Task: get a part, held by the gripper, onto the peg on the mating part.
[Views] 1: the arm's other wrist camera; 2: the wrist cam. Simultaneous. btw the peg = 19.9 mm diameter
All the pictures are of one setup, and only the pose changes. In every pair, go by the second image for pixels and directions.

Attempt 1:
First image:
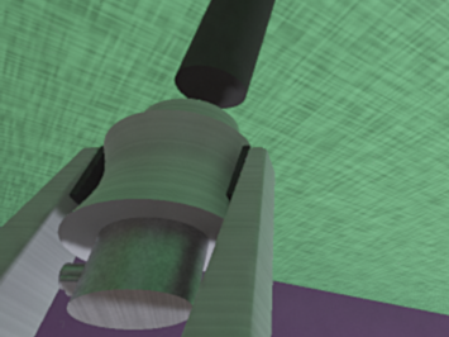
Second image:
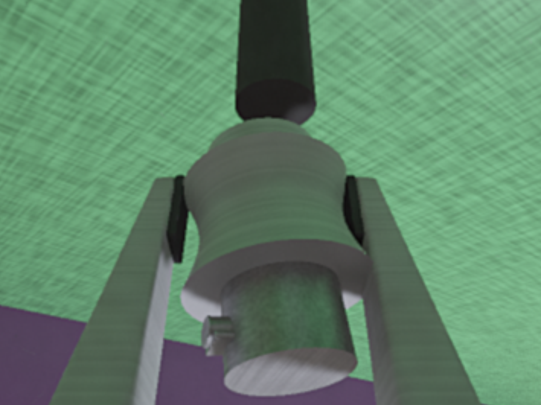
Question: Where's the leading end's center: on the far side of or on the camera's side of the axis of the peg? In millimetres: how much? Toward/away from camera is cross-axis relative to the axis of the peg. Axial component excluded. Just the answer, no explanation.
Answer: Far side, 4.1 mm
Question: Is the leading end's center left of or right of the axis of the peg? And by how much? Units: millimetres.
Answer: Left, 3.4 mm
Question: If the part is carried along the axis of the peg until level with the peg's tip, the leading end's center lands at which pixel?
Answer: [261, 116]
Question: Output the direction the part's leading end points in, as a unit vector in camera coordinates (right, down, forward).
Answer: [-0.11, -0.68, 0.72]

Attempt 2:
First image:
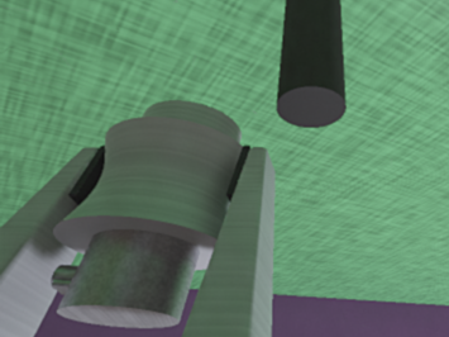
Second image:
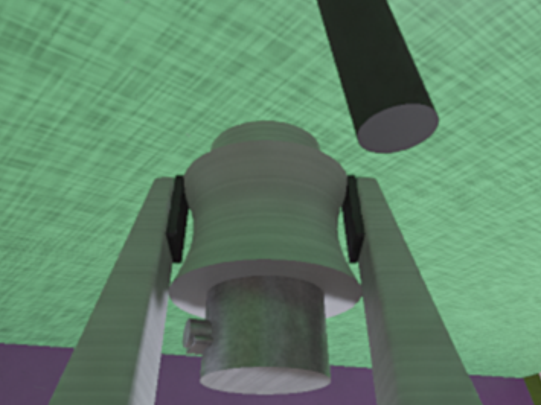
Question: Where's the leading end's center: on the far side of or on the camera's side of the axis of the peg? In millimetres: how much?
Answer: Camera's side, 8.0 mm
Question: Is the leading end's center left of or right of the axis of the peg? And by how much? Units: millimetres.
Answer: Left, 31.3 mm
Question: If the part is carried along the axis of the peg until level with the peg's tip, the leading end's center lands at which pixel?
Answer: [264, 143]
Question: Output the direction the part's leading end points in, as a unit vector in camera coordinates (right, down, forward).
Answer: [0.00, -0.76, 0.65]

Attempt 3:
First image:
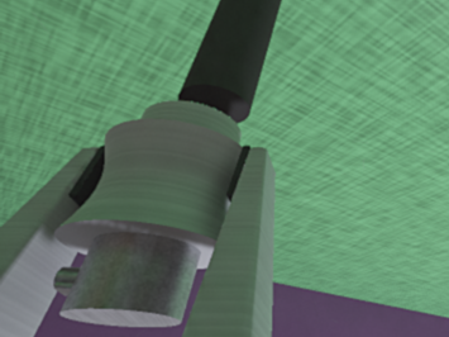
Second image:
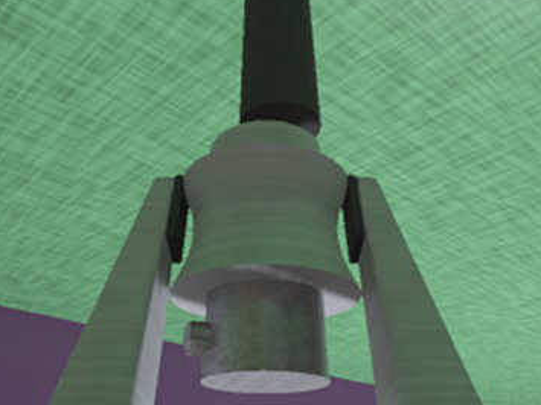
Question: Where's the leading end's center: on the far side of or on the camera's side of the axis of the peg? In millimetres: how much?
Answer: Camera's side, 0.4 mm
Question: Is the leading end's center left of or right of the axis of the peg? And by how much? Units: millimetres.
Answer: Left, 3.5 mm
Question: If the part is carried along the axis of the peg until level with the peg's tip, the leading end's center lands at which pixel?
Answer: [265, 126]
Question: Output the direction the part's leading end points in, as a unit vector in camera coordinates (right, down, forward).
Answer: [0.00, -0.78, 0.63]
